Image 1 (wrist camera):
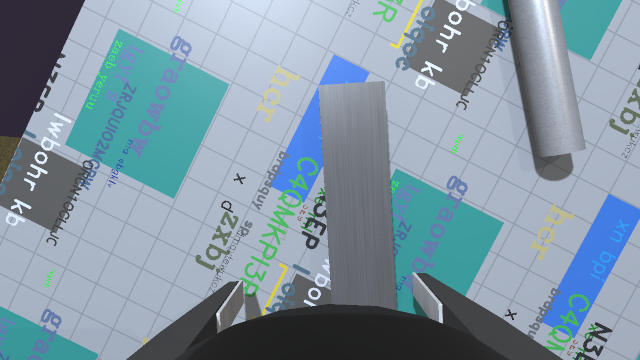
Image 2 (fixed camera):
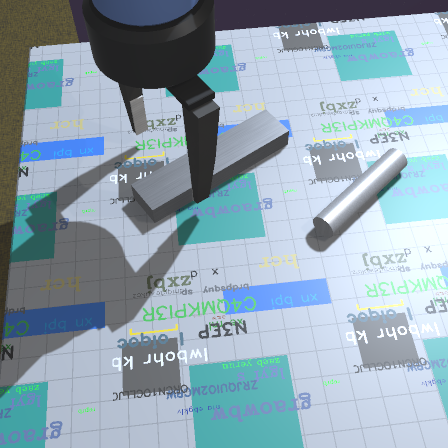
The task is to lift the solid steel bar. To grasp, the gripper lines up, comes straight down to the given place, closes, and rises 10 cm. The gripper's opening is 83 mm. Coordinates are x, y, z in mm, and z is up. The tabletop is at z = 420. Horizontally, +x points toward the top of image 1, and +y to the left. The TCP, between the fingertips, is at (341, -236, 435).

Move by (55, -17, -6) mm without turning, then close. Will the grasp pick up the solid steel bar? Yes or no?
Yes

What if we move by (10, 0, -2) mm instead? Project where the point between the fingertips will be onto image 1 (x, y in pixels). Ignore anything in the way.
(327, 266)

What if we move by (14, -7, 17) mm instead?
(344, 269)
